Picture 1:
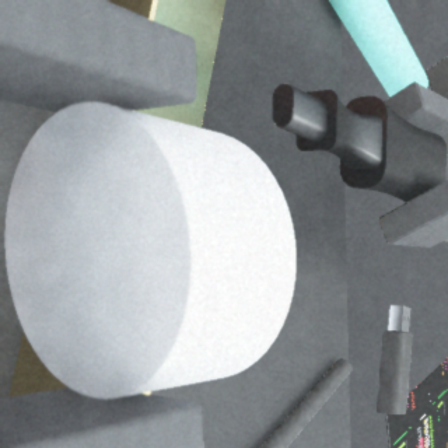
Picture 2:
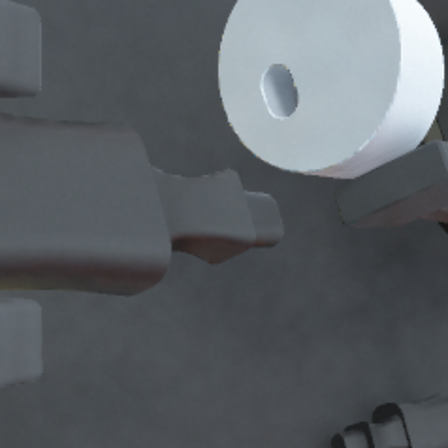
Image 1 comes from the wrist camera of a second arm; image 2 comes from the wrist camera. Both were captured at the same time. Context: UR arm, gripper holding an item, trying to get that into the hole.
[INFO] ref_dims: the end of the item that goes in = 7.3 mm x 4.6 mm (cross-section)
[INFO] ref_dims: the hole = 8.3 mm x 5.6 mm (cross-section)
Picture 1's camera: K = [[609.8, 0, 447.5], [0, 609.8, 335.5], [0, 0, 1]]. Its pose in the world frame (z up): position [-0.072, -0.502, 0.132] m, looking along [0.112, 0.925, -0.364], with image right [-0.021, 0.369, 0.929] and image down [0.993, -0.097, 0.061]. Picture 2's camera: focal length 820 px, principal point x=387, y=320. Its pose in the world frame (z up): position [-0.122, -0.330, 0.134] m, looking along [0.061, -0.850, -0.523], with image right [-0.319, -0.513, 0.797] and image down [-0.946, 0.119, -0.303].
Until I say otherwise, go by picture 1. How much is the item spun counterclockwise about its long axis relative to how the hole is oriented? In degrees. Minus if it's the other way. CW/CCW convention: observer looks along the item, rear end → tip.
-0.7

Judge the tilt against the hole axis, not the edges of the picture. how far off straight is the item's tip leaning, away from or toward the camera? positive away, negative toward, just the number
-2.3°

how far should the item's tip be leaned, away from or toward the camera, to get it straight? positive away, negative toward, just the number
+2.3°

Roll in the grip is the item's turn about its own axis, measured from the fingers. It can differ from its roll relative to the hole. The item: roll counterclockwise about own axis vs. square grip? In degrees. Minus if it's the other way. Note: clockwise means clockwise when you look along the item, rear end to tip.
23.7

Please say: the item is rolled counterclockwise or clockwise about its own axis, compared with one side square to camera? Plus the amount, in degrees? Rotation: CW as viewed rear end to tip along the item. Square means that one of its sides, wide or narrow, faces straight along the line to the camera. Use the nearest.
24.1° clockwise
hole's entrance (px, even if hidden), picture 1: x=172, y=242
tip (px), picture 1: x=282, y=105
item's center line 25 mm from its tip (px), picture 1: x=363, y=142
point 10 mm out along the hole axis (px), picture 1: x=227, y=245
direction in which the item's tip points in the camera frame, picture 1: [-0.40, 0.04, -0.91]
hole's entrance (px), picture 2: x=279, y=91
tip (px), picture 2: x=267, y=220
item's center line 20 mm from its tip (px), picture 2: x=155, y=212
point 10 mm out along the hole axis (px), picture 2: x=241, y=80
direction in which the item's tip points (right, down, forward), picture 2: [0.50, -0.06, 0.87]
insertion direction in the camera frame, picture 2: [0.44, -0.09, 0.89]
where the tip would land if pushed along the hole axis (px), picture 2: x=340, y=222
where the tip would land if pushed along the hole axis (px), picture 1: x=182, y=69
